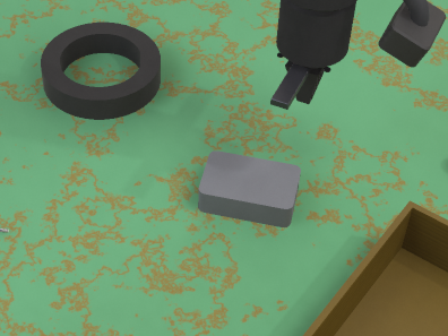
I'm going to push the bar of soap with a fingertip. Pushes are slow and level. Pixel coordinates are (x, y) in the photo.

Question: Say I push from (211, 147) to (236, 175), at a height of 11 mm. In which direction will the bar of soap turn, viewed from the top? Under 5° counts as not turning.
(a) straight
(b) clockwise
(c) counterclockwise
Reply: c
